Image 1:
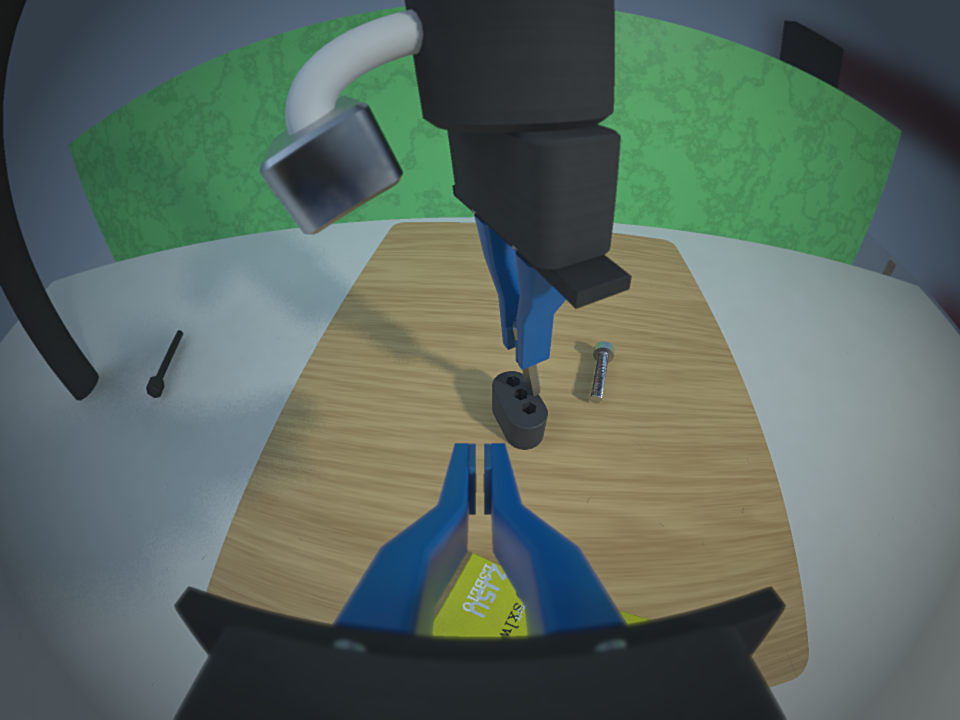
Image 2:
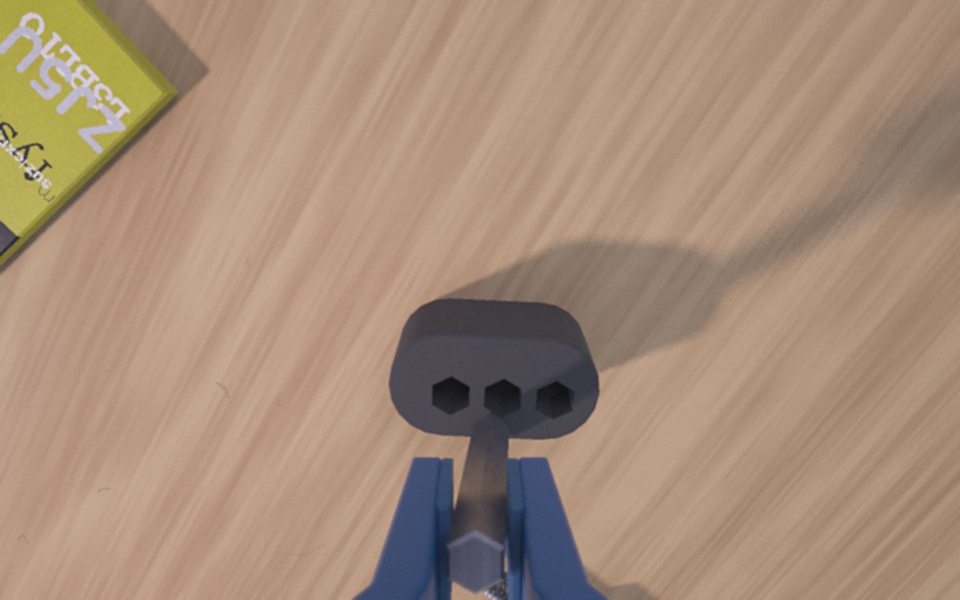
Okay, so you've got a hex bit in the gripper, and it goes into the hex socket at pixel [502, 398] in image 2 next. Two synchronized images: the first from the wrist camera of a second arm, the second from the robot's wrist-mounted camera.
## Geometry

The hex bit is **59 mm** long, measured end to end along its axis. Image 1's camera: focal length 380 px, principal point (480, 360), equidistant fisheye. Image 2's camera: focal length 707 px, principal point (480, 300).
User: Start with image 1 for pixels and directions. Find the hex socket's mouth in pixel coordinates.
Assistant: (521, 394)
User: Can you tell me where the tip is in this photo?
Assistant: (534, 390)
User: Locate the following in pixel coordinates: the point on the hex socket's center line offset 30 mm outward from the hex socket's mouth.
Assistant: (524, 357)
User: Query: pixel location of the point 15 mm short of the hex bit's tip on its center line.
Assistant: (531, 376)
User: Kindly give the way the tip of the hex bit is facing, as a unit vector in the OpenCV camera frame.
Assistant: [0.21, 0.58, 0.79]
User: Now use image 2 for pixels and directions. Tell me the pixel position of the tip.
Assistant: (491, 433)
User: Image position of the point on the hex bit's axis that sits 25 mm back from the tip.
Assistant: (486, 474)
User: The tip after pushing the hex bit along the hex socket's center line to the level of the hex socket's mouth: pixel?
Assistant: (491, 428)
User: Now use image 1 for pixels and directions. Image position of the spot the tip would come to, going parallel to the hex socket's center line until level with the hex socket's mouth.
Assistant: (533, 393)
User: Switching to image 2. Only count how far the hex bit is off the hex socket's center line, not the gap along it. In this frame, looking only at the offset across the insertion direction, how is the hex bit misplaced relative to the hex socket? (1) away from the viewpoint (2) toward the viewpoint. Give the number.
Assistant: 1
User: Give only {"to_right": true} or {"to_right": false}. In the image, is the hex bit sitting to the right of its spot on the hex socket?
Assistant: {"to_right": false}
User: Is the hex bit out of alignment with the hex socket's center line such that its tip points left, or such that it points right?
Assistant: Right
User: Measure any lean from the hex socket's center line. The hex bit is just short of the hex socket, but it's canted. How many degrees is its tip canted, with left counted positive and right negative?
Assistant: -2°
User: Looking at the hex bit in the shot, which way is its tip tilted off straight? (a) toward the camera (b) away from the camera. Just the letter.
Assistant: b
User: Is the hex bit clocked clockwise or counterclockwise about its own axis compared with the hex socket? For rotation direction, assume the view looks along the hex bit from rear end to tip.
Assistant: Counterclockwise
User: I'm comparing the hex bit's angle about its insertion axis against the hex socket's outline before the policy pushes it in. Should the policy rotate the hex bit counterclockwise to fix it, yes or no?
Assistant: No.
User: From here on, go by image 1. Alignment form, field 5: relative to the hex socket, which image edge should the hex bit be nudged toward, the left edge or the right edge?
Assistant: Left edge
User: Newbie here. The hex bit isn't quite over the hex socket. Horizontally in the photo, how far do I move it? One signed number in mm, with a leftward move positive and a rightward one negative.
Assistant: +7 mm
